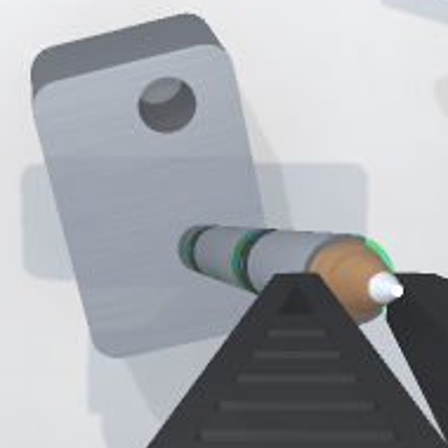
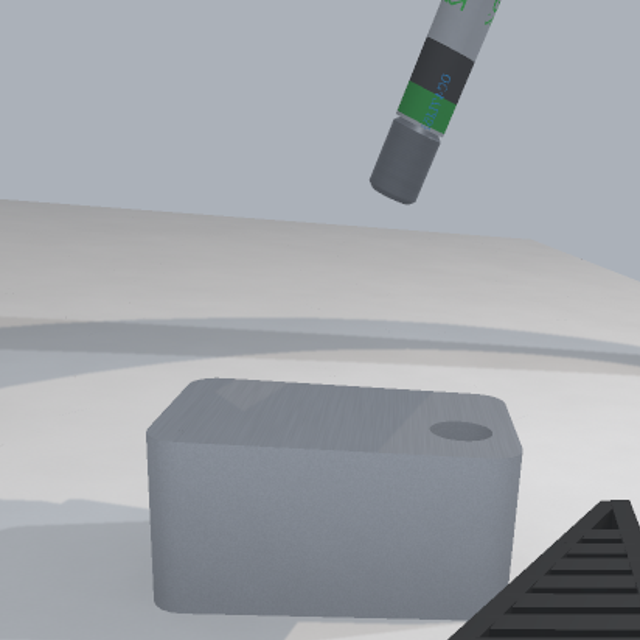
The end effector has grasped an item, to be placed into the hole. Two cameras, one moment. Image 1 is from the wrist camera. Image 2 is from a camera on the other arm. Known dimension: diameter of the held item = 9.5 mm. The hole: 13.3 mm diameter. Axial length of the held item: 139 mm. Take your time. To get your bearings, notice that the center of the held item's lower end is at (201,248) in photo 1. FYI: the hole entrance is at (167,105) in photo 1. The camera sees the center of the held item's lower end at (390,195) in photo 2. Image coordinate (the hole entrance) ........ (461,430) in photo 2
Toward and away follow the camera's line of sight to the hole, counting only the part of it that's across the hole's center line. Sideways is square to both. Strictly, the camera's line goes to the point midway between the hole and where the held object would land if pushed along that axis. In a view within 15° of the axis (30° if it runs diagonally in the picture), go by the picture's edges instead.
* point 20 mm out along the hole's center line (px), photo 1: (177,130)
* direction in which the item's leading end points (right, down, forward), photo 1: [0.03, 0.00, 1.00]
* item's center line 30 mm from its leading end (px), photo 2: (455,38)
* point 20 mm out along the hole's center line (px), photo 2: (468,336)
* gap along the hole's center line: 45 mm
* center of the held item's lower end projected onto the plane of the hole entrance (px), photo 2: (379,423)
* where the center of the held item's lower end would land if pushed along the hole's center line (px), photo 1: (174,175)
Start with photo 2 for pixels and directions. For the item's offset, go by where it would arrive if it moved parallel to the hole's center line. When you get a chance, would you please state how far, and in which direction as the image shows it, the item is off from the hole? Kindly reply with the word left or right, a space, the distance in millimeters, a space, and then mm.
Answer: left 17 mm
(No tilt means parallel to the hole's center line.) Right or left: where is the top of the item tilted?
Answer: right
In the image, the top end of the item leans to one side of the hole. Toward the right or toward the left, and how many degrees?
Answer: Toward the right, 20°
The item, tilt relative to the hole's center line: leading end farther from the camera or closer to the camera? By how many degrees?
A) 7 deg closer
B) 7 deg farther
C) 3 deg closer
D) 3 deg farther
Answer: D
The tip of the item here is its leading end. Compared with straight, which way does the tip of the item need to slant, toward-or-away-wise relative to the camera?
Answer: Toward the camera
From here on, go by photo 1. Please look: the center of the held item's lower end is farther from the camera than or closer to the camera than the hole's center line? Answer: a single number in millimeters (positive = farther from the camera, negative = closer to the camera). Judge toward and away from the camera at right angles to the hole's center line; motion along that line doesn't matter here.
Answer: 16
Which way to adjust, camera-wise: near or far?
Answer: Near.
